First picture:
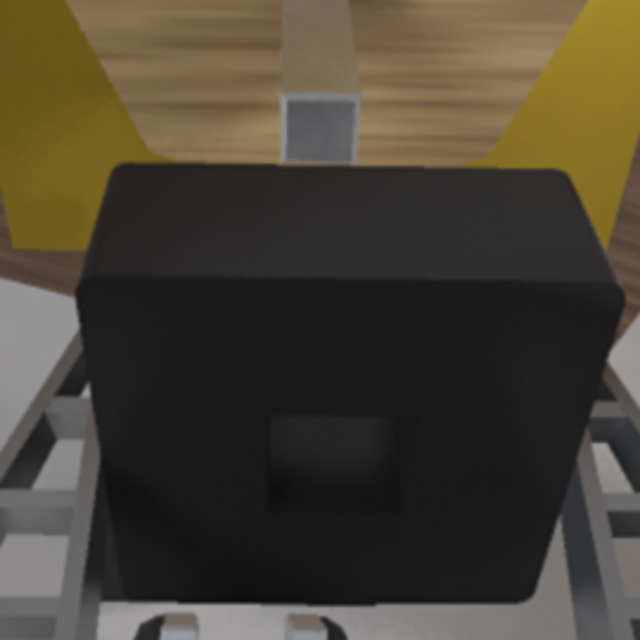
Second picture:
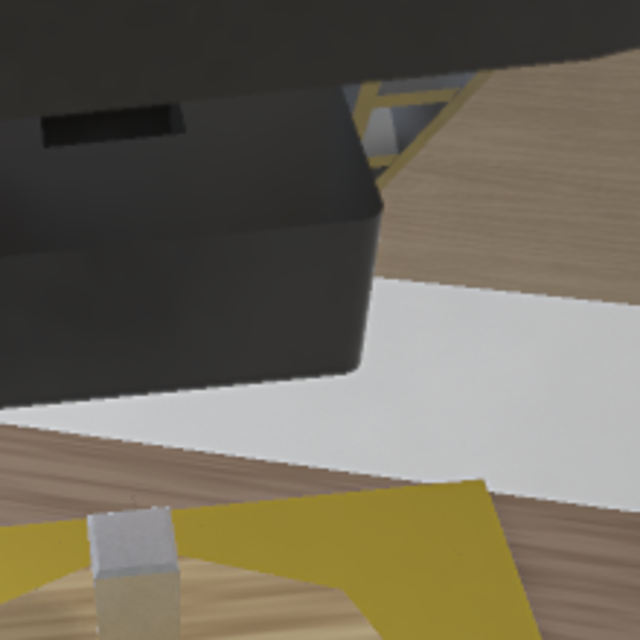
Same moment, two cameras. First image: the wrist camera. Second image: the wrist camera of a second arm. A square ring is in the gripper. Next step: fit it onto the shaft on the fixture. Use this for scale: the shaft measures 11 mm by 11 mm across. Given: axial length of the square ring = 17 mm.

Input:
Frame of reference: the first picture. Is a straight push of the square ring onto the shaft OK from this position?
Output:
Yes. It's lined up and straight, so push it straight on.
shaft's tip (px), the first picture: (319, 131)
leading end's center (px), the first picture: (332, 341)
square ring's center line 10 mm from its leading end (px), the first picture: (336, 411)
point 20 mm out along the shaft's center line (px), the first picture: (324, 209)
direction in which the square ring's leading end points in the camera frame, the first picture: [-0.01, -0.62, 0.79]
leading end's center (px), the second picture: (117, 255)
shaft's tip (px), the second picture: (132, 538)
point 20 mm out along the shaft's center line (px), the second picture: (126, 427)
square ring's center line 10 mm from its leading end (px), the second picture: (112, 167)
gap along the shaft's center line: 44.5 mm
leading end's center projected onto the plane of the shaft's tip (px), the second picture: (132, 539)
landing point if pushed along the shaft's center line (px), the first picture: (319, 133)
